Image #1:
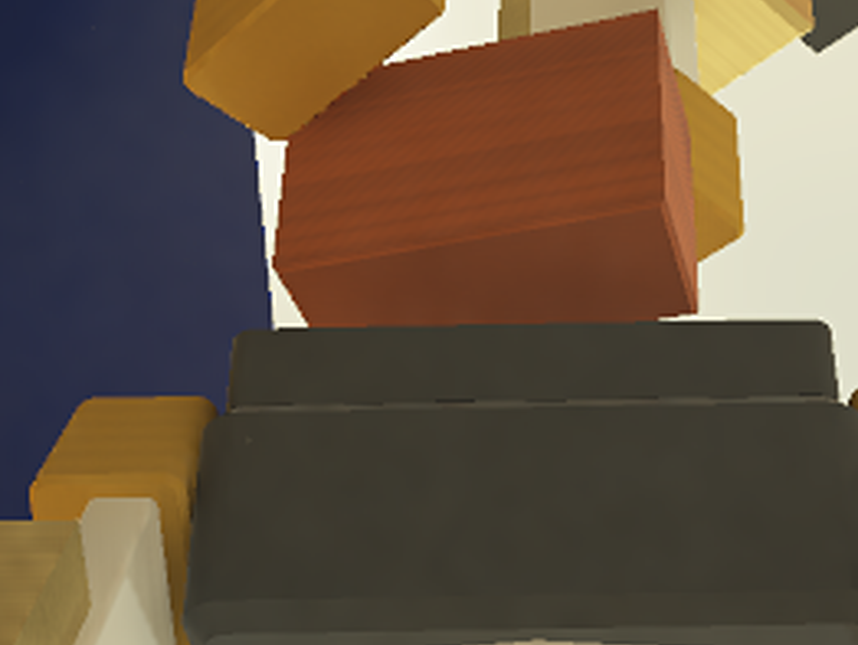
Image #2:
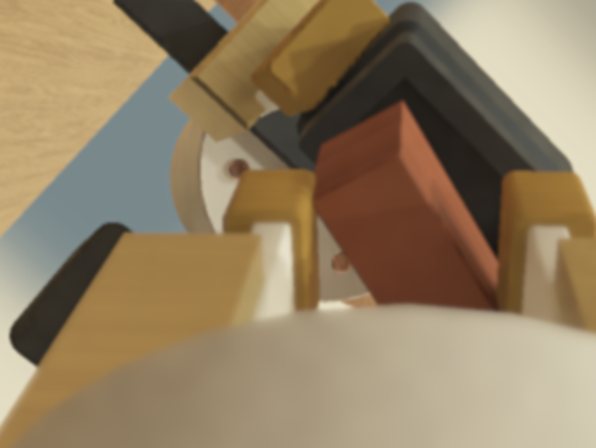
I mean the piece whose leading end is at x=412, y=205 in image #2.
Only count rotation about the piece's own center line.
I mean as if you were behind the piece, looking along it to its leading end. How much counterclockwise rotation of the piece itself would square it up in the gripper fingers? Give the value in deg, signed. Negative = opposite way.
-30
